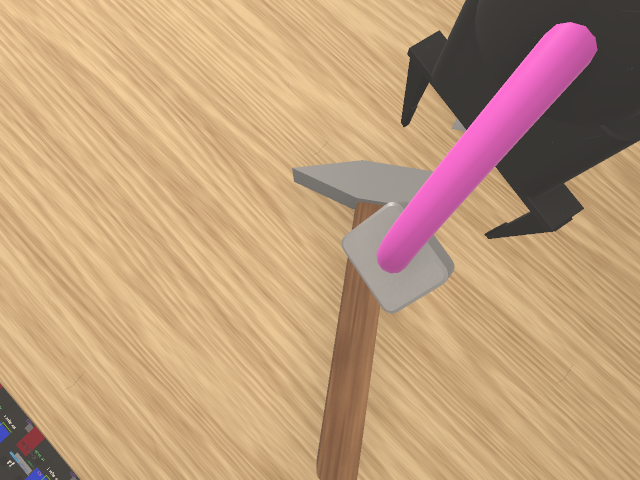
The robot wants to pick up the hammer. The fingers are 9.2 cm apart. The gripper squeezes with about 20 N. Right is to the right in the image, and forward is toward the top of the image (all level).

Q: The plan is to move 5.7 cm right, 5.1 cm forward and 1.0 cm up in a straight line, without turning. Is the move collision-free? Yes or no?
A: Yes
